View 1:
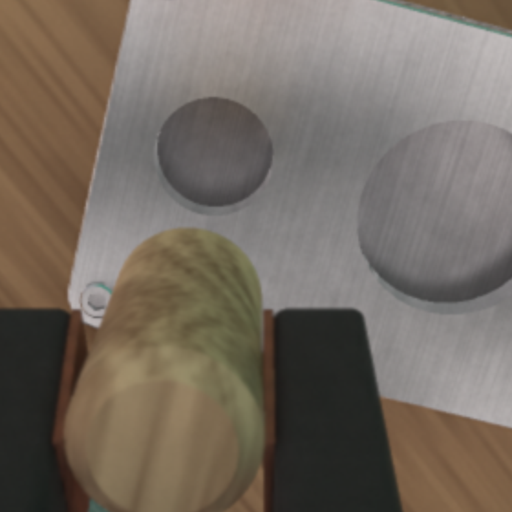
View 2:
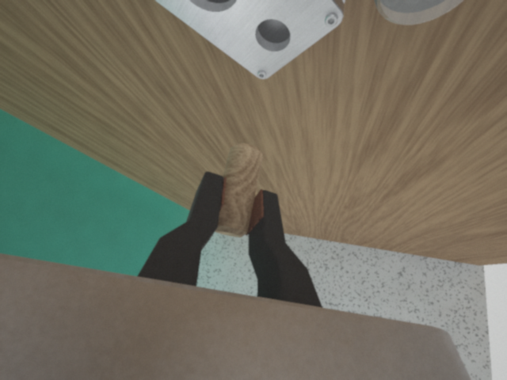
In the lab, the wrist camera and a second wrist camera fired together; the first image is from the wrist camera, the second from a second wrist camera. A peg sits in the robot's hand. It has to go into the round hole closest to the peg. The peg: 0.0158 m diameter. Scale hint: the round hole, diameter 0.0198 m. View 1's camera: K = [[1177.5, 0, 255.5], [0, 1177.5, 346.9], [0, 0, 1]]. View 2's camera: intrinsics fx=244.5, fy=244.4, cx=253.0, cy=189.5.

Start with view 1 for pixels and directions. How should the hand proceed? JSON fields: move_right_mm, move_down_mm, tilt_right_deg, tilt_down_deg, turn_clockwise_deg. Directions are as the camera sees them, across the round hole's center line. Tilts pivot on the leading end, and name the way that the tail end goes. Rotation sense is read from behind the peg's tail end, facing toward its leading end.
{"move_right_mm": 0.1, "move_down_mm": -0.9, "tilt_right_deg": 0, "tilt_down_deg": 0, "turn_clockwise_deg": 0}

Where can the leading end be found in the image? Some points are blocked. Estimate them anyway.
(189, 293)

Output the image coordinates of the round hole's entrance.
(213, 157)

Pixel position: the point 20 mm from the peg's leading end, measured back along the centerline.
(178, 358)

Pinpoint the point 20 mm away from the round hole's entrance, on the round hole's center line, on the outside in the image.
(209, 183)

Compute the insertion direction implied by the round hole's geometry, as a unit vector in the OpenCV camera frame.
[0.00, -0.35, 0.94]

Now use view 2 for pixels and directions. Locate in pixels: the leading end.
(247, 149)

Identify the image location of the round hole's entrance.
(272, 36)

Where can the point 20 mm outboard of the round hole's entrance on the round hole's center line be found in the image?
(266, 64)

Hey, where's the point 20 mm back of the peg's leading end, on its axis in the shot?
(238, 189)

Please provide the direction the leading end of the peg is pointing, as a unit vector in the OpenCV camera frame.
[0.20, -0.94, 0.29]

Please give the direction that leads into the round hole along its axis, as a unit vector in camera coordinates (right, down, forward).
[0.20, -0.94, 0.29]

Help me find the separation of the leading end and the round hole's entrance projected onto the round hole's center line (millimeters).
70.9

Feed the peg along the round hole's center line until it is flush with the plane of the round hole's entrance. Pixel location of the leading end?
(273, 35)

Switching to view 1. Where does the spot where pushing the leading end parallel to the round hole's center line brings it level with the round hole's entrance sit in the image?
(213, 162)

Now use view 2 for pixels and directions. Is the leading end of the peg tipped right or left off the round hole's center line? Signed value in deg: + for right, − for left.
0
